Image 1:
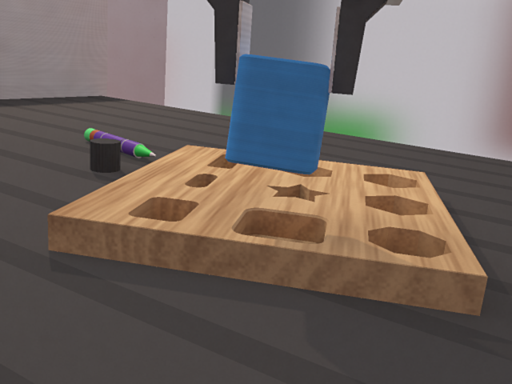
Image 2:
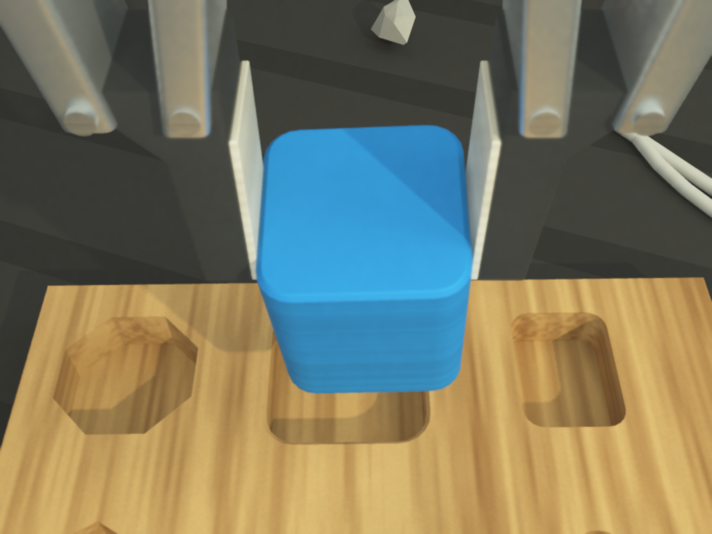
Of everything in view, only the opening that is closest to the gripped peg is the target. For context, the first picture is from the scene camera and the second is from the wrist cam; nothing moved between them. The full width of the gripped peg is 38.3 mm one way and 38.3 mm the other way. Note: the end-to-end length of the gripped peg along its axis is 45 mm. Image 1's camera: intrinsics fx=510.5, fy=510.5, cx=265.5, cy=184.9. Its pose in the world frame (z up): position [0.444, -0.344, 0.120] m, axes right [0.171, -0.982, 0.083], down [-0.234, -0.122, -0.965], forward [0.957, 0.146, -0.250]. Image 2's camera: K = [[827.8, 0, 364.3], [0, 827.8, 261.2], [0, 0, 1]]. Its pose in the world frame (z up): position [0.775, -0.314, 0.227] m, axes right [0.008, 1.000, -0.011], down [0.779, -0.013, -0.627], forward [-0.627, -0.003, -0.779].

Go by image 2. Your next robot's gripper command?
Tilt the gripped peg's top 3 degrees right and 8 degrees away from the camera, pivoting on its bottom. Move the gripped peg 6.9 mm left and 1.8 mm away from the camera. Then slide it straight in.

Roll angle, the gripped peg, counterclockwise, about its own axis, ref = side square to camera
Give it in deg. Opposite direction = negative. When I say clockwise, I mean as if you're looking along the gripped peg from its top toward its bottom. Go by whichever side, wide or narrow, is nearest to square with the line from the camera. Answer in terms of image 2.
-4
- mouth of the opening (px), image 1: (282, 224)
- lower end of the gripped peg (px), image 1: (273, 166)
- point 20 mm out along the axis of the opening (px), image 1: (286, 181)
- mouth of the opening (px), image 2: (346, 369)
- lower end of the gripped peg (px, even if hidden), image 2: (373, 315)
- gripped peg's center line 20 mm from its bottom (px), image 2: (369, 272)
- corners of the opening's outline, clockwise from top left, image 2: (274, 307), (419, 305), (428, 439), (264, 441)
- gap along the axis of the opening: 26.1 mm
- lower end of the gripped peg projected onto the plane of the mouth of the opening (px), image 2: (373, 374)
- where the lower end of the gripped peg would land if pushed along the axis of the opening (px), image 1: (268, 221)
